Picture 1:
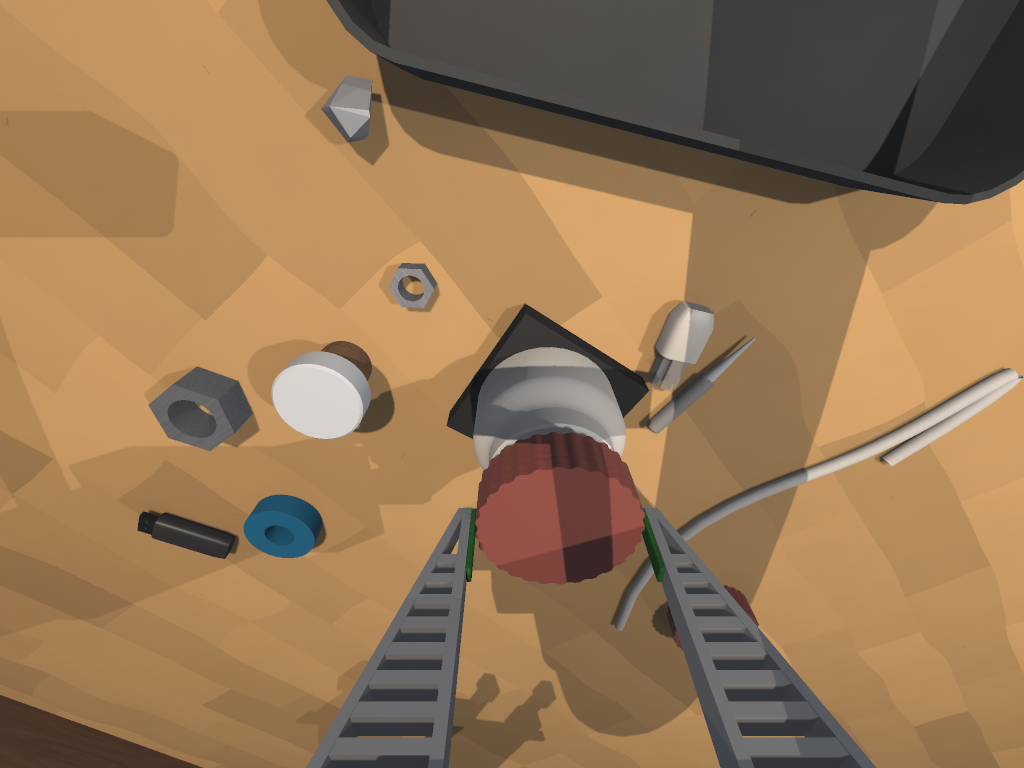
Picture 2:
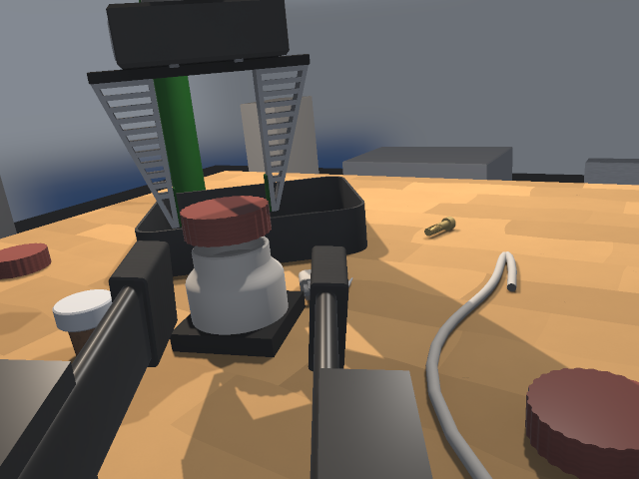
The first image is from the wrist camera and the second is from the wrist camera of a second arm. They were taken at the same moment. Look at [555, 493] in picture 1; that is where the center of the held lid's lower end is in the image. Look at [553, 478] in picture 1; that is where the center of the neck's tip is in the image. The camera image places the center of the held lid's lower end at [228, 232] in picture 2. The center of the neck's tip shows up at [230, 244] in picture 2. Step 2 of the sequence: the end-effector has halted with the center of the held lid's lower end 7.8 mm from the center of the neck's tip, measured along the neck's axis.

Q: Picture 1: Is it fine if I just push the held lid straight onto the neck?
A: Yes. It's lined up and straight, so push it straight on.
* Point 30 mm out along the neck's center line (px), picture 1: [561, 546]
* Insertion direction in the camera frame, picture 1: [0.00, -0.50, 0.86]
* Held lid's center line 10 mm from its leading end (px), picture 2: [226, 217]
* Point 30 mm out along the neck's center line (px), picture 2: [223, 197]
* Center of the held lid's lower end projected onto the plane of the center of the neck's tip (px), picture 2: [230, 244]
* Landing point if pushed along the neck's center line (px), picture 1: [553, 478]

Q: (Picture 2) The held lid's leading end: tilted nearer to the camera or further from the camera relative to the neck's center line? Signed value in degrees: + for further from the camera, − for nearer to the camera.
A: 0
